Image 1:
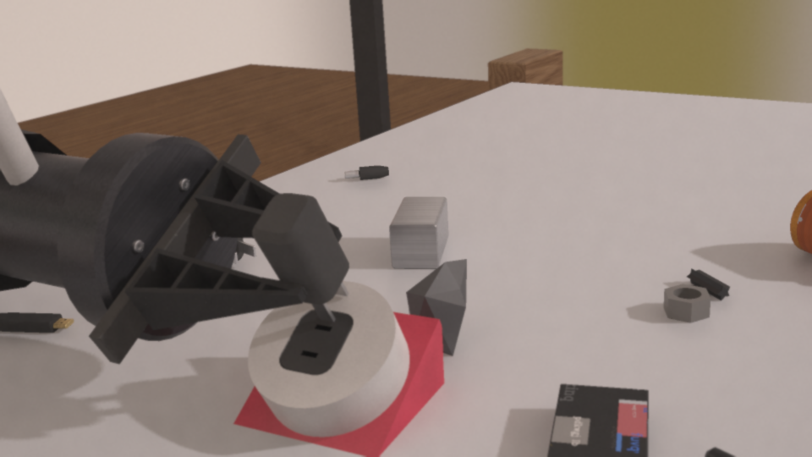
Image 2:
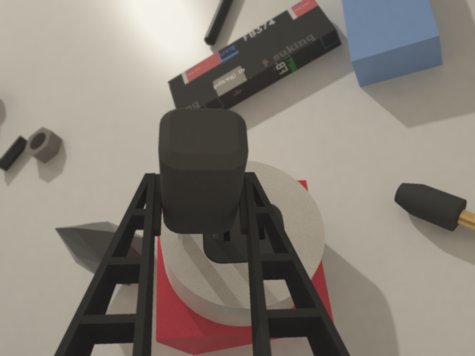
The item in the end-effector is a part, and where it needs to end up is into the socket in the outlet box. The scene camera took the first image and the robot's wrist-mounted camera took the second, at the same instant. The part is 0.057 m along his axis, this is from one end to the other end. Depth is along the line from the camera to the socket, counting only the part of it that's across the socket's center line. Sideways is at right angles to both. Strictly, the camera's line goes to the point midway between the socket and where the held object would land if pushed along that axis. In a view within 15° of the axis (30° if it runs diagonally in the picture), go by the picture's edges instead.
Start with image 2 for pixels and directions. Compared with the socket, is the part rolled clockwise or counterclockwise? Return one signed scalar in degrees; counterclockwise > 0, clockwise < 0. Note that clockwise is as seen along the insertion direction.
-2
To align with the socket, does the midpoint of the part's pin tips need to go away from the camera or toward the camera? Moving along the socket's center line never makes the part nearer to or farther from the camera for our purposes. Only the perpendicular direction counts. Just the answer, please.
Away
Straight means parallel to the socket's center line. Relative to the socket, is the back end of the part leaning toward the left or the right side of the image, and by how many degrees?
Toward the right side, 2 degrees
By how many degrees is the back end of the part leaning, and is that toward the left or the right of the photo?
2°, toward the right.
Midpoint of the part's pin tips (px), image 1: (335, 307)
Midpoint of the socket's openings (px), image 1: (316, 340)
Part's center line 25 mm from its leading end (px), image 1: (313, 268)
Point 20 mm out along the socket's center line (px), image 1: (298, 309)
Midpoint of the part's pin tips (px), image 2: (197, 231)
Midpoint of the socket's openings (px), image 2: (244, 231)
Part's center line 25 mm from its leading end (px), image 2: (200, 195)
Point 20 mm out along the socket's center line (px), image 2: (248, 203)
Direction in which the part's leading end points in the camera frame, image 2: [-0.09, 0.56, 0.83]
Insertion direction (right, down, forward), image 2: [-0.05, 0.56, 0.83]
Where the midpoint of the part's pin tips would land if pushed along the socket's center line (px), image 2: (197, 232)
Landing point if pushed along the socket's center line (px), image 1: (335, 307)
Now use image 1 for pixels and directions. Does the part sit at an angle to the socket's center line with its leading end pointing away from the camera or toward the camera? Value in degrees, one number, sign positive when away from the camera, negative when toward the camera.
1
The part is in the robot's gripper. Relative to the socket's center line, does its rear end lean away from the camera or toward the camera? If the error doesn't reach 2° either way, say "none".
none
